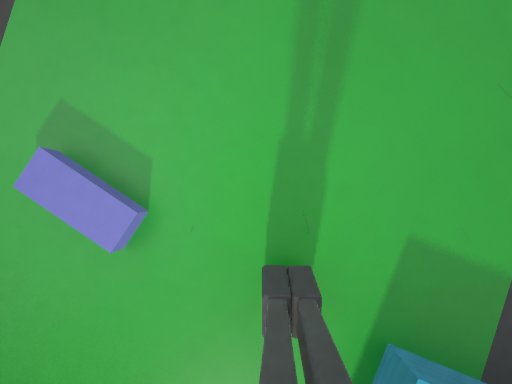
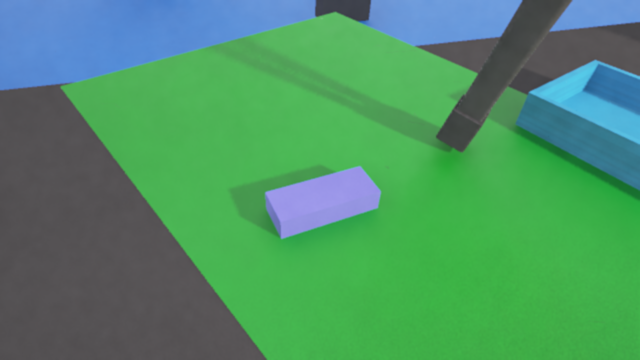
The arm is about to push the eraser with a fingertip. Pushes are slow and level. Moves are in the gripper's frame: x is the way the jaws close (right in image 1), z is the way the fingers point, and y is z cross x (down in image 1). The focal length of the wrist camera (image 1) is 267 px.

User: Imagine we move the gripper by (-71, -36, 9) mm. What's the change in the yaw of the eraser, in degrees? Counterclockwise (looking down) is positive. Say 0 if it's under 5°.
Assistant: 14
